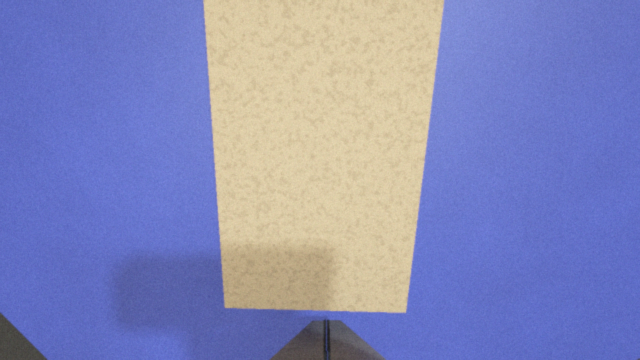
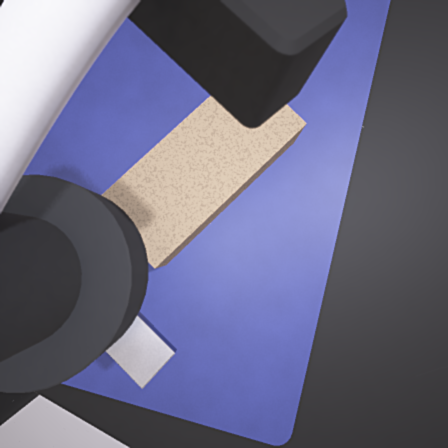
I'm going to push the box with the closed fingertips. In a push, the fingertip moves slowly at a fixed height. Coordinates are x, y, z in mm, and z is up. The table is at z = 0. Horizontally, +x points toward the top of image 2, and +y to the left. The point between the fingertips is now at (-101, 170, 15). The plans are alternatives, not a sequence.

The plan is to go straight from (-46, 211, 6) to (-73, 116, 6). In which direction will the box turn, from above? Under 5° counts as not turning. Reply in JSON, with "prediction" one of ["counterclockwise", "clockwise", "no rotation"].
{"prediction": "counterclockwise"}

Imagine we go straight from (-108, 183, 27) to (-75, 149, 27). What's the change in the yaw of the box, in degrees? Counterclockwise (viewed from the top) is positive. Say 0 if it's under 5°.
0

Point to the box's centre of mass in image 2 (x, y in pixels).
(203, 169)

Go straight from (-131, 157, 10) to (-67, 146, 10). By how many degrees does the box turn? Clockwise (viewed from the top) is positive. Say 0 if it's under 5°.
7

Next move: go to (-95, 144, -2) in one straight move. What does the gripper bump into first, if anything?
The box

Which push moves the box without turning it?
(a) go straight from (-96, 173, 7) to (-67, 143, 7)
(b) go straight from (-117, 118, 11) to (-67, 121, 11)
(a)

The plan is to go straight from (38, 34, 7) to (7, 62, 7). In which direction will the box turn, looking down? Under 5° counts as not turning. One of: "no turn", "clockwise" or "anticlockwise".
no turn

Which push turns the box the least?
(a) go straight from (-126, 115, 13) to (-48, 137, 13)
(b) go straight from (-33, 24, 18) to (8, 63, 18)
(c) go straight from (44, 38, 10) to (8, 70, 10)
(c)

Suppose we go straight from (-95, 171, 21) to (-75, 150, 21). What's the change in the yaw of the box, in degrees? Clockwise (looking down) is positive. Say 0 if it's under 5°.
0

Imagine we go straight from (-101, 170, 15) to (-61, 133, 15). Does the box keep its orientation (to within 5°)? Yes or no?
Yes
